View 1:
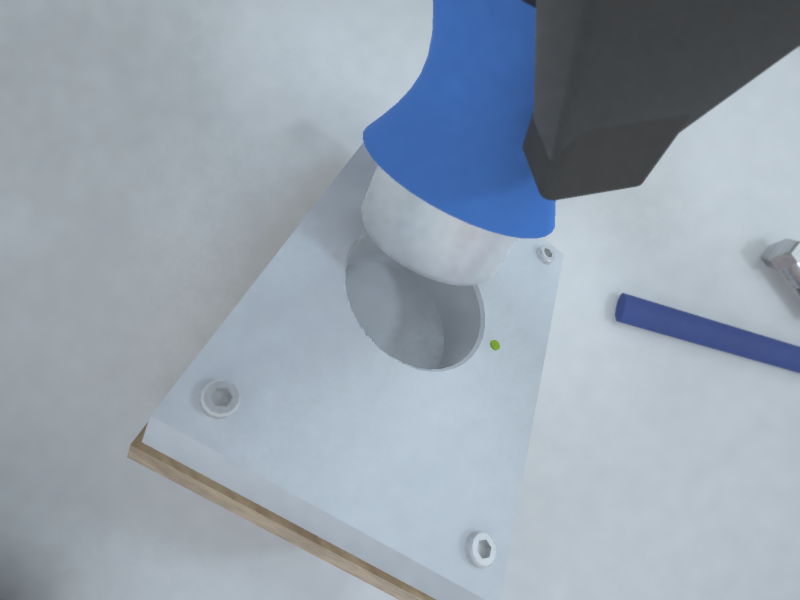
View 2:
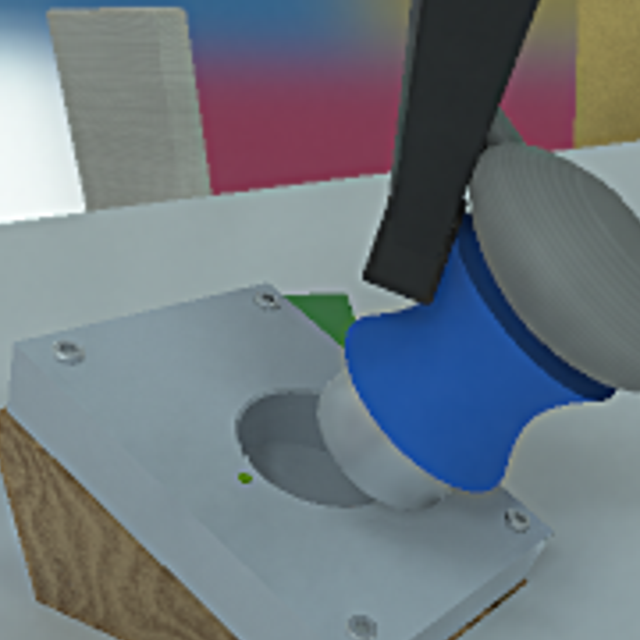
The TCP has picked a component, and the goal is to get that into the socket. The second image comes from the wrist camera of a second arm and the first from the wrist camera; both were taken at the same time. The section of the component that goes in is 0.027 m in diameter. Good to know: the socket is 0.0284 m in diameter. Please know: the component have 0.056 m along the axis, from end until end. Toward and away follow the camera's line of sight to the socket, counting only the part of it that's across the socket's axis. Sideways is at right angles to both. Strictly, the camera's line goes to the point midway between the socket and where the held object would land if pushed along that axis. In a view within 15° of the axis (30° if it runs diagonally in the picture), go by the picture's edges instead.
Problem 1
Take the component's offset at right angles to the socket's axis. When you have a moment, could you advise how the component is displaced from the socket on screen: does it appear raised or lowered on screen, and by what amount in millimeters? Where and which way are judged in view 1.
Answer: Raised, 6.0 mm
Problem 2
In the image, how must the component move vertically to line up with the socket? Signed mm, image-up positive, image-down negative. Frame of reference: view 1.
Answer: -6.0 mm
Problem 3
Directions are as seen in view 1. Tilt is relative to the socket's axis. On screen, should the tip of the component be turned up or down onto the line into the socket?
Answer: up
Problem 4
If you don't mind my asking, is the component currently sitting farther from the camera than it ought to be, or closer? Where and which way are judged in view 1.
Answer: farther
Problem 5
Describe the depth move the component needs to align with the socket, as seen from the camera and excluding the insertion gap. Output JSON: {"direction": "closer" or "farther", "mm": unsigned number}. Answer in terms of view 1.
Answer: {"direction": "closer", "mm": 6.6}
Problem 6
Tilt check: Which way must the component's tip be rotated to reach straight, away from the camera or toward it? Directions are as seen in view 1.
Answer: The tip must be rotated 13° away from the camera.
